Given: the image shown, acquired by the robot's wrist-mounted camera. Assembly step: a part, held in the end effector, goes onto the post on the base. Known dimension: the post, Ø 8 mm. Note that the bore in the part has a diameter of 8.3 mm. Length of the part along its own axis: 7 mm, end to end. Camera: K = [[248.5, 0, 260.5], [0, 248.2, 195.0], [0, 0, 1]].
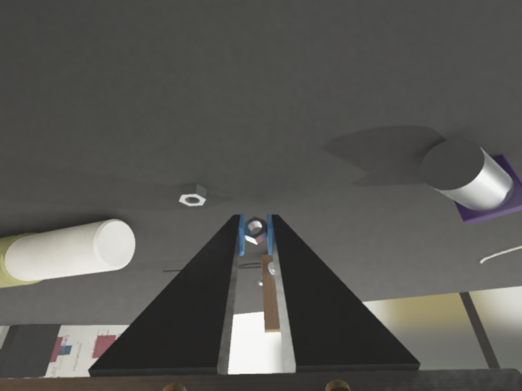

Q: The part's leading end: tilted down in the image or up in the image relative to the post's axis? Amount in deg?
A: Hard to tell from this view: probably between 8° up and 23° down. A closer look or another angle would help.
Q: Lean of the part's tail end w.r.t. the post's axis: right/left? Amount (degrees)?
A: Can't tell exactly from this view: somewhere between 21° left and 9° right. A closer look or another angle would help.
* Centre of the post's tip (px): (272, 266)
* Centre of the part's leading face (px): (257, 233)
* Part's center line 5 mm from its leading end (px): (255, 228)
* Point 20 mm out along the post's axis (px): (270, 260)
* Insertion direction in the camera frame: [0.11, 0.48, 0.87]
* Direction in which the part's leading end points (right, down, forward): [0.24, 0.58, 0.78]
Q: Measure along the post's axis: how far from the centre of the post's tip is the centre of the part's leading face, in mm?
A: Can't tell exactly from nearly end-on: roughly 73 to 97 mm. A side view would settle it.
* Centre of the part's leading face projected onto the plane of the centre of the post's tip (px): (269, 266)
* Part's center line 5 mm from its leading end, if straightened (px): (256, 230)
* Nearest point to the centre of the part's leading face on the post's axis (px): (261, 233)
